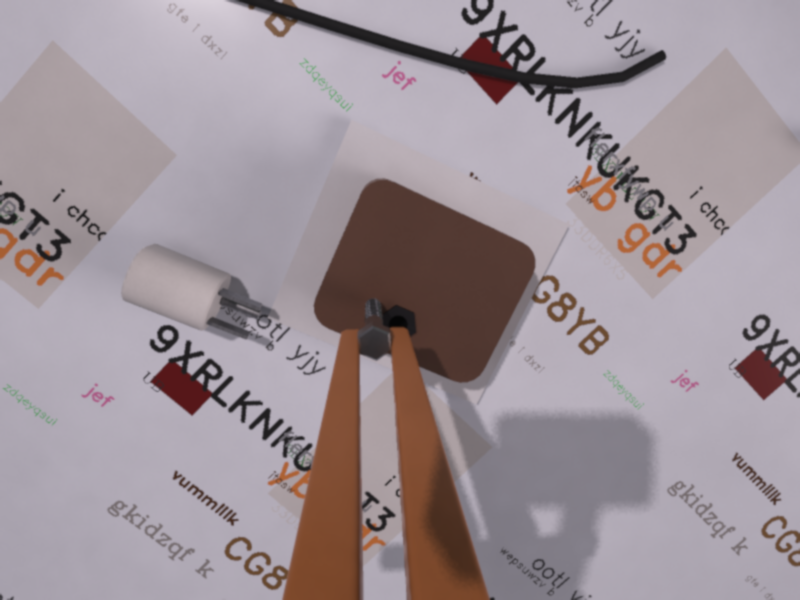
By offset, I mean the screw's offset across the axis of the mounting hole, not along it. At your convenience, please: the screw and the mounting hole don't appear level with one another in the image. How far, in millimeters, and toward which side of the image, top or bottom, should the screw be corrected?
Toward the bottom, 7.9 mm

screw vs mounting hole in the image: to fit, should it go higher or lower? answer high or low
low

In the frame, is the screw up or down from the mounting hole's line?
It's up from the line in the frame.

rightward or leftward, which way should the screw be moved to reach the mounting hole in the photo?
rightward

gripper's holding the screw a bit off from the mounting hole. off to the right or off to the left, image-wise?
to the left

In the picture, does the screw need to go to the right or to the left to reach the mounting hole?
It needs to go to the right.
